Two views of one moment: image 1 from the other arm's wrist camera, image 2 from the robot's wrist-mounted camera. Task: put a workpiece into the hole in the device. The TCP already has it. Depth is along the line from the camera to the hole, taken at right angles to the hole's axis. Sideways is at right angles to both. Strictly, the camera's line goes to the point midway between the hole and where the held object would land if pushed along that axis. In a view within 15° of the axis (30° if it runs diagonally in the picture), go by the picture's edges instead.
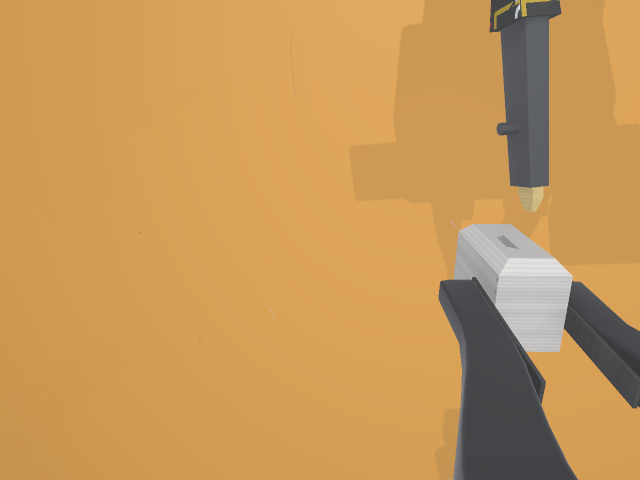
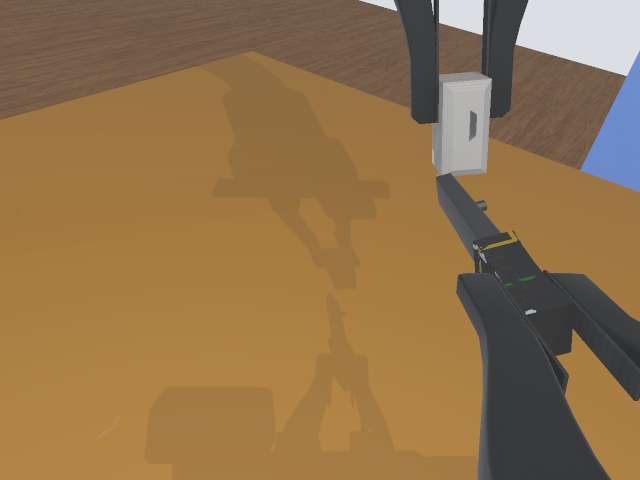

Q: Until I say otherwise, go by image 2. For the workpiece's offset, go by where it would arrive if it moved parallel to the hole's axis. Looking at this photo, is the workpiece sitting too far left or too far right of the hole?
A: It's sitting too far left.
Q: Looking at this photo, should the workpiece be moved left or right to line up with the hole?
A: It should be moved right.
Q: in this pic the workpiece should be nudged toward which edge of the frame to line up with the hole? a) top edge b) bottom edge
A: a
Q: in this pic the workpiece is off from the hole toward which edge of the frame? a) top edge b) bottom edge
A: b
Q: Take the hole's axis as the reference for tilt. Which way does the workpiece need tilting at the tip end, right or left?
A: Right
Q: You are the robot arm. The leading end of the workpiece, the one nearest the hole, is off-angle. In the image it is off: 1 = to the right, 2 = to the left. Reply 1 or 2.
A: 2
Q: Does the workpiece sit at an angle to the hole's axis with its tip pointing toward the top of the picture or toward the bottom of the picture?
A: up
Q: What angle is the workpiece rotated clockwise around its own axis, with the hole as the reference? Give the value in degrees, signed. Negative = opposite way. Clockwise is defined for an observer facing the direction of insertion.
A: -9
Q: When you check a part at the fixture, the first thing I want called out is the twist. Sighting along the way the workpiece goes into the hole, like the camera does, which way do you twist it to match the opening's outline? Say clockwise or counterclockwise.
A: clockwise
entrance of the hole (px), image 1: x=506, y=241
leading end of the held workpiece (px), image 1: x=529, y=210
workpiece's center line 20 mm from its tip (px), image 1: x=526, y=118
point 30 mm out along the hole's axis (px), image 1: x=527, y=81
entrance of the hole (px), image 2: x=473, y=125
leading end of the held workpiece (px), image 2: x=438, y=179
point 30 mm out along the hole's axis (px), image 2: x=508, y=156
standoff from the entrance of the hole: 3 mm
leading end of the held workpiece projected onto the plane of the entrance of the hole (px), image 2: x=436, y=176
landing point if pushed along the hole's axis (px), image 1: x=527, y=222
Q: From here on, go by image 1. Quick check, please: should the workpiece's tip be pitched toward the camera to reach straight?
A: No
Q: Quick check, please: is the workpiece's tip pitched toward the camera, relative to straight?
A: Yes
